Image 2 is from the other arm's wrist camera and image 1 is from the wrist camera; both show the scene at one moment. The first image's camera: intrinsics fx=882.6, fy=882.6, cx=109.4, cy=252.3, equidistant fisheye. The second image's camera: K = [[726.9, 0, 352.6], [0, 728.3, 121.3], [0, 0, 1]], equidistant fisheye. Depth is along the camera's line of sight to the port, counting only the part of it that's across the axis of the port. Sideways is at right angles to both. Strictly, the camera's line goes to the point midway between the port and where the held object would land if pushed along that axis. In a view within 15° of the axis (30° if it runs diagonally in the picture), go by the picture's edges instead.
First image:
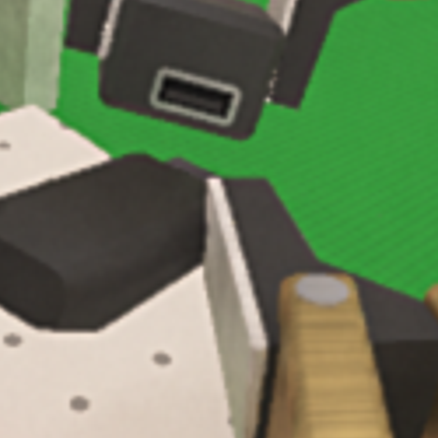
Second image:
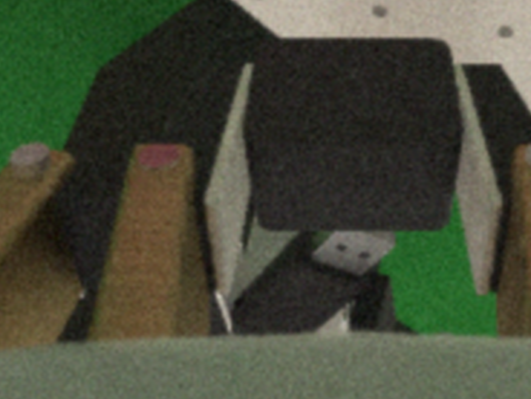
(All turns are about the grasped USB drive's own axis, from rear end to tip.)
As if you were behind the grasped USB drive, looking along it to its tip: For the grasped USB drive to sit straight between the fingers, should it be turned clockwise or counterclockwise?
counterclockwise
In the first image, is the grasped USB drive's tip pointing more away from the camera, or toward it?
away
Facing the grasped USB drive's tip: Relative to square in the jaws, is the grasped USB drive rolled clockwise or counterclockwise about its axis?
counterclockwise
